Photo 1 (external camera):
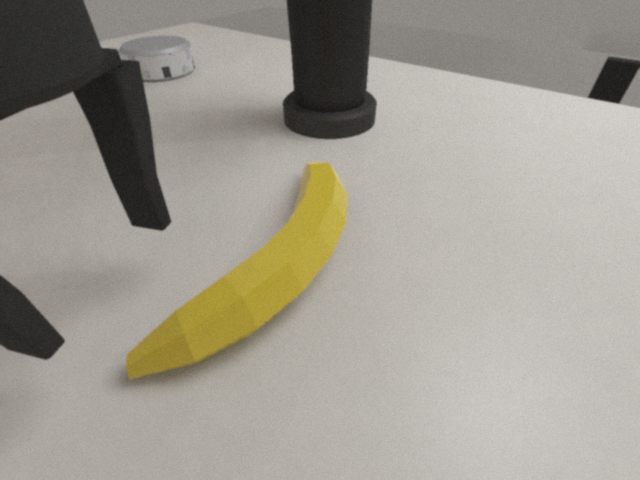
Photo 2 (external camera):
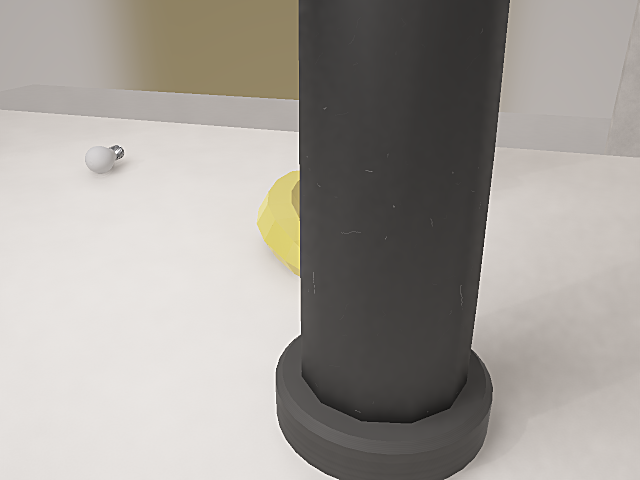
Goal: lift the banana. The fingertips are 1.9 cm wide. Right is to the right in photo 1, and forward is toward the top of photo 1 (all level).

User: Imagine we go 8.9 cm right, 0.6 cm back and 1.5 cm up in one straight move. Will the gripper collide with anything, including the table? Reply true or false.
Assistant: false
